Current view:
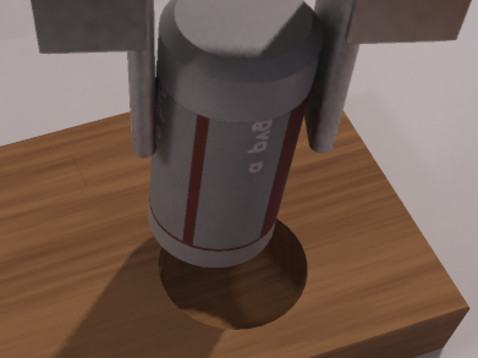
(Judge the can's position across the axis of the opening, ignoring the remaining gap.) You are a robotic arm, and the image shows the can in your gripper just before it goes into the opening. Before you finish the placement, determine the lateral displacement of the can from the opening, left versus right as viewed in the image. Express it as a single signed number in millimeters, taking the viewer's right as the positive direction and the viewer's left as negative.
-5.0 mm

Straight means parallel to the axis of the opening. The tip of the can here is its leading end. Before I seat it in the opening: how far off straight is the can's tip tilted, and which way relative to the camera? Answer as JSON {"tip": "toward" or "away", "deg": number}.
{"tip": "toward", "deg": 4}

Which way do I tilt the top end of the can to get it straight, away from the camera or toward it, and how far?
Toward the camera, 4 degrees

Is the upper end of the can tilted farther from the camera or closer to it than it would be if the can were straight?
farther

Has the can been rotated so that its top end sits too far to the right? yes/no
yes

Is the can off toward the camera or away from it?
away

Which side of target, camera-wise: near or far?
Far.
